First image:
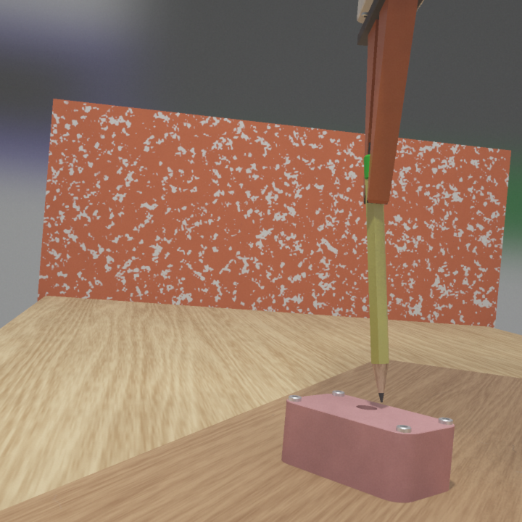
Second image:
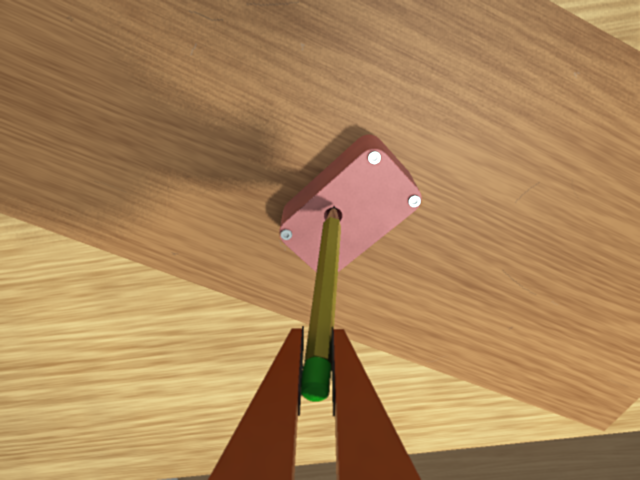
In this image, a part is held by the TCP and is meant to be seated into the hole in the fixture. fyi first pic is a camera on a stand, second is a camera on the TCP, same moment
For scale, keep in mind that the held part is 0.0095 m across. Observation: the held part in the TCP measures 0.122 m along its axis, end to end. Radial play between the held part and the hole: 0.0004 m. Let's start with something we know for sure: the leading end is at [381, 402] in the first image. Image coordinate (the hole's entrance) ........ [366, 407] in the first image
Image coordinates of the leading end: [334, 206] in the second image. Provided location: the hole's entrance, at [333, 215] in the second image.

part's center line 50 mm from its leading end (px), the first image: [378, 300]
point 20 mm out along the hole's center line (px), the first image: [370, 367]
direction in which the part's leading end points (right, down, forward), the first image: [0.03, 1.00, -0.05]
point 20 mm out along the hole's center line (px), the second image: [333, 231]
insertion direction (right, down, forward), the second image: [0.01, -0.46, 0.89]
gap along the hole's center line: 3.2 mm
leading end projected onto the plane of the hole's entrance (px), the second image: [334, 204]
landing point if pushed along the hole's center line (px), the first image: [381, 408]

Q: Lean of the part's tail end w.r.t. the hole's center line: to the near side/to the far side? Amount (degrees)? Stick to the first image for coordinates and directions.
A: far side, 2.9°

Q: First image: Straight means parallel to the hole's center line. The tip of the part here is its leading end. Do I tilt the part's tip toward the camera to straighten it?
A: No.

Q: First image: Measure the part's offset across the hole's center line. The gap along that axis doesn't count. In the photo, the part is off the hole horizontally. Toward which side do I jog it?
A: The left side

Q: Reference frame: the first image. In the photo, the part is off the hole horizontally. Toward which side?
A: The right side

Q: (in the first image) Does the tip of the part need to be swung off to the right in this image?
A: No.

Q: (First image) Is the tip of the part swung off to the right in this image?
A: Yes.

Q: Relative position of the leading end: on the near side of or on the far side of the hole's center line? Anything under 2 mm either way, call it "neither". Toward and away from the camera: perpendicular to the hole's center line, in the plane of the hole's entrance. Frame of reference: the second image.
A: near side

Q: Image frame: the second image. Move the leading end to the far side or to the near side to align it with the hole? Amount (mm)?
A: far side, 7.0 mm

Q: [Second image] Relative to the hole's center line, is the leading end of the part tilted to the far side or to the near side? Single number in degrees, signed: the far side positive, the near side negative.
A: -6.1
